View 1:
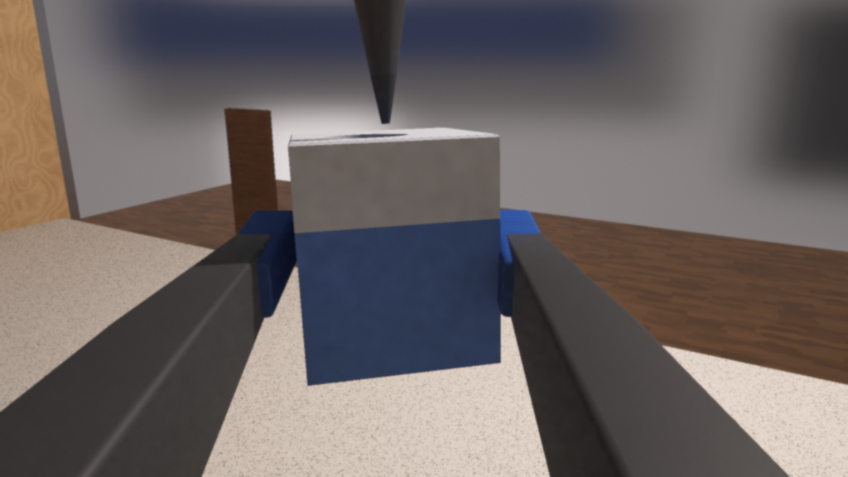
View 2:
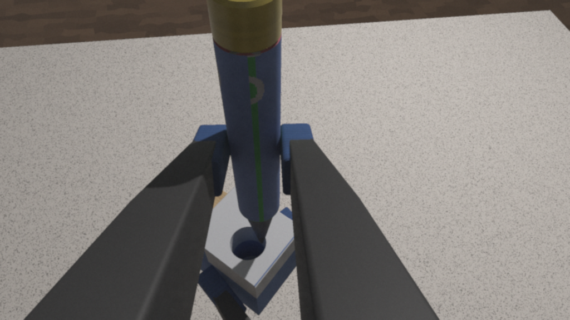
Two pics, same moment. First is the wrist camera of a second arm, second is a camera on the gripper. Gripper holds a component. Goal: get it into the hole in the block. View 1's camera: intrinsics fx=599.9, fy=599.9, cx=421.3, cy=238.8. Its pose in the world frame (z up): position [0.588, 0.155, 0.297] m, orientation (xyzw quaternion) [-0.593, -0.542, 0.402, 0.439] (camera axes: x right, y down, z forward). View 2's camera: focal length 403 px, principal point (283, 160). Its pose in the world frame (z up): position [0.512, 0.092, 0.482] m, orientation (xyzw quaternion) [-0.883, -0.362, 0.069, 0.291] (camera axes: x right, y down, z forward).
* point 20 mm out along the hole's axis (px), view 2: (245, 225)
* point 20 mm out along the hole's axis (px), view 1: (359, 40)
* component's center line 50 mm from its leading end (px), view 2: (258, 191)
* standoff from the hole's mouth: 2.6 mm
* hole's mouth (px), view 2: (248, 242)
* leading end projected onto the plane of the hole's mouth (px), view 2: (261, 244)
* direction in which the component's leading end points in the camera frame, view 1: [0.03, 0.98, 0.22]
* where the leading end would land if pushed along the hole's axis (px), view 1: (386, 136)
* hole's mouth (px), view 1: (364, 136)
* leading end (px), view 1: (385, 123)
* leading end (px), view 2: (261, 241)
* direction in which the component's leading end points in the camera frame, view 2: [-0.01, 0.59, 0.80]
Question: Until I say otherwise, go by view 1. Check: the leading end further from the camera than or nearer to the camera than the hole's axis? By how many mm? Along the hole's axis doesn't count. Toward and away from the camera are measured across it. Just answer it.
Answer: nearer, 5.7 mm
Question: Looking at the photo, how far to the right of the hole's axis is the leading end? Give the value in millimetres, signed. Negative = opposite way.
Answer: +4.6
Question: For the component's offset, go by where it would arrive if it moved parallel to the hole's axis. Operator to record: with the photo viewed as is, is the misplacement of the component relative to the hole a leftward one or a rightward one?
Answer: Rightward
